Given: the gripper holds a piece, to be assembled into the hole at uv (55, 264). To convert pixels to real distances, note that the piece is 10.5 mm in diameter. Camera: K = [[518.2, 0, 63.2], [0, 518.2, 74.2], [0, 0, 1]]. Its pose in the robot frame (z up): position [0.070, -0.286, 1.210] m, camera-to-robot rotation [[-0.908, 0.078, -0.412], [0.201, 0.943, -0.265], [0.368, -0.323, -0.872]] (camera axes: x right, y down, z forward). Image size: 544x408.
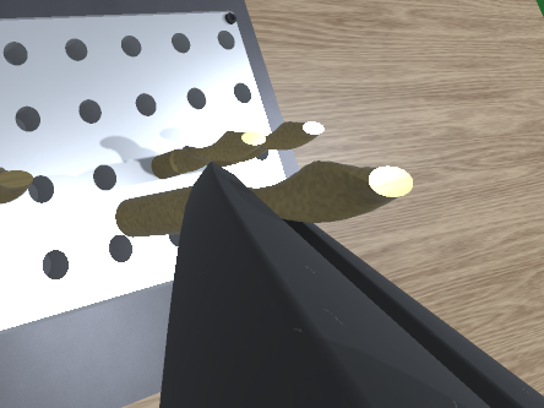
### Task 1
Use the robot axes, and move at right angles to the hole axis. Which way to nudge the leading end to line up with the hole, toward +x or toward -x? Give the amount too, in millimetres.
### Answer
1.8 mm +x

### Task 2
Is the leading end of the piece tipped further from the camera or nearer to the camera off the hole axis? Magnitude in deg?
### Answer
2 degrees nearer

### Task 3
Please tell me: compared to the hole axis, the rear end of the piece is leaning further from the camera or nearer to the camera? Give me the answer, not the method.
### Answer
Further

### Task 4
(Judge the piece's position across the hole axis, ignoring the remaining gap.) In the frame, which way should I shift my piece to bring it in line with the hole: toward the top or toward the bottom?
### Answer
bottom

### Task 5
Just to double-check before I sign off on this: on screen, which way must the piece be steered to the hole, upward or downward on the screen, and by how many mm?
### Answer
Downward, 12.2 mm

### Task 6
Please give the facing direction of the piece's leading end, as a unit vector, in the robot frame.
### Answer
[0.04, -0.02, -1.00]

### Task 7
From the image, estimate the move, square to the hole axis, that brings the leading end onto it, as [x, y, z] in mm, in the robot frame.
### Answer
[1.8, 12.1, 0.0]

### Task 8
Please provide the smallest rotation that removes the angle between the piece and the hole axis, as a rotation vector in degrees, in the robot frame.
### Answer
[1, 2, 0]
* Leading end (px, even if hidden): (129, 218)
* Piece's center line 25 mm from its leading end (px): (183, 210)
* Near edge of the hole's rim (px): (42, 266)
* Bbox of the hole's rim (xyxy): [42, 249, 68, 279]
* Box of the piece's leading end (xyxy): [116, 202, 142, 233]
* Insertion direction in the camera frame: [-0.37, 0.32, 0.87]
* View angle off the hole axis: 21 degrees
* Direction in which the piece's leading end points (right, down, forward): [-0.41, 0.31, 0.86]
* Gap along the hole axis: 61.1 mm
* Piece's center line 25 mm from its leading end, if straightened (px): (179, 209)
